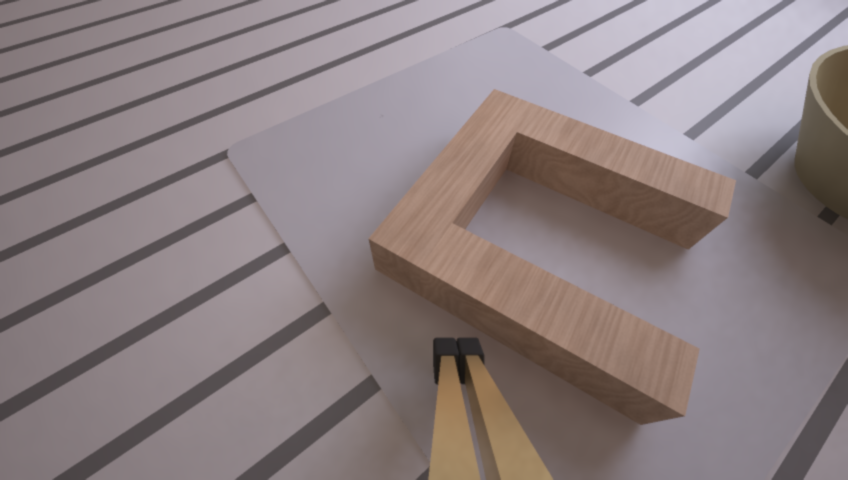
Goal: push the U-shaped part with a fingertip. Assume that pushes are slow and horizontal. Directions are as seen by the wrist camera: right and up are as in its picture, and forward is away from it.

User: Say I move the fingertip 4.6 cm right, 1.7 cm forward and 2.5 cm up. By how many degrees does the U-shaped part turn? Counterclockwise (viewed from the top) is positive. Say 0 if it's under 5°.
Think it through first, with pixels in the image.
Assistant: The push goes from (455, 351) to (548, 289).
In the image, it goes mostly right.
The center of mass is at (532, 215). Projected to the push's height, it's at (534, 211).
The push's line passes below the center of mass.
Pushing right, below the center of mass, turns it counterclockwise.
Answer: 14
